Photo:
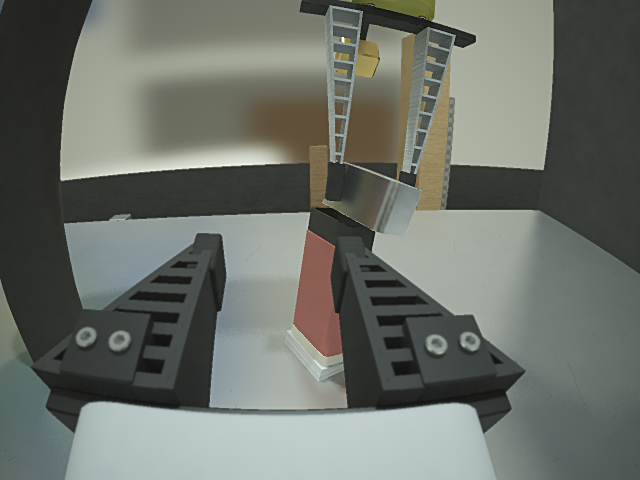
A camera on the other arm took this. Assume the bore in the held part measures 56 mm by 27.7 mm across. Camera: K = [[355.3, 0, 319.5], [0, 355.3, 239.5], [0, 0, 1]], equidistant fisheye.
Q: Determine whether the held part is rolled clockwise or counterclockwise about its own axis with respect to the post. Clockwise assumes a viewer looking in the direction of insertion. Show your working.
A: Across its leading end, its midline runs from [335, 204] to [394, 235]
Matched to the post, that would run from [337, 204] to [391, 235]
So it's rolled about 4° counterclockwise
=> Counterclockwise

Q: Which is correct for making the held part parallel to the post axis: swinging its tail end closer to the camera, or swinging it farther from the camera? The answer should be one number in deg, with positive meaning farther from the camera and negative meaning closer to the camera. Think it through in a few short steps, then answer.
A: If it were straight, the held part would be seen about 77° from end-on
It's seen about 81° from end-on
Its tail end leans 81 - 77 = 4° farther from the camera, so its leading end points closer to the camera
=> -4

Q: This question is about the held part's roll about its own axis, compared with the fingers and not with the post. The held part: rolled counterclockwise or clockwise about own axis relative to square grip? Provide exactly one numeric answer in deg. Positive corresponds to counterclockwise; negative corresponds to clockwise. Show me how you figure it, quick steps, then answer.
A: Across its leading end, its midline runs from [335, 204] to [394, 235]
Square in the fingers, that would run from [352, 208] to [374, 231]
So it's rolled about 29° counterclockwise
=> 29

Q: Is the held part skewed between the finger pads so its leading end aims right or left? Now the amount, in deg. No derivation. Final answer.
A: Left, 11°

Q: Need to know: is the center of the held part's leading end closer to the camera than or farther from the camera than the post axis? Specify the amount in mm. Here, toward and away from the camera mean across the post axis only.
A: Hard to tell from this view: somewhere between 37.0 mm closer and 23.0 mm closer. I'd look again from closer, or from another side.

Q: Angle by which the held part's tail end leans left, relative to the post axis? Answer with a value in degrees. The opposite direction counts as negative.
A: -8

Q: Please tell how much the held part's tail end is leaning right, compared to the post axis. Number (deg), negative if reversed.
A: 8

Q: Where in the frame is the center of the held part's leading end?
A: [362, 218]

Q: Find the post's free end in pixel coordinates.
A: [342, 216]

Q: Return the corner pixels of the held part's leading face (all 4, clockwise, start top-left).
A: [319, 201], [350, 207], [408, 237], [378, 233]

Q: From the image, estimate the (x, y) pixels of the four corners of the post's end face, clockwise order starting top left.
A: [309, 206], [336, 207], [379, 227], [350, 227]

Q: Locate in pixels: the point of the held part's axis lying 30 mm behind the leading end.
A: [377, 174]

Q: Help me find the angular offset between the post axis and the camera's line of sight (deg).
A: 77°

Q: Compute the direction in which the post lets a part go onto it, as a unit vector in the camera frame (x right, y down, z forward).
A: [-0.15, 0.94, 0.30]

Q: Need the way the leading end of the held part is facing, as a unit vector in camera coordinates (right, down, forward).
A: [-0.30, 0.92, 0.26]

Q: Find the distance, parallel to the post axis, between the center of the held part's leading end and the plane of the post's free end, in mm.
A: 8.9 mm

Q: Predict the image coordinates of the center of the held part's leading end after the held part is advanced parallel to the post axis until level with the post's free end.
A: [359, 231]

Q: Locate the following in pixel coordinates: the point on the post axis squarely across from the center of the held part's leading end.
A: [344, 204]
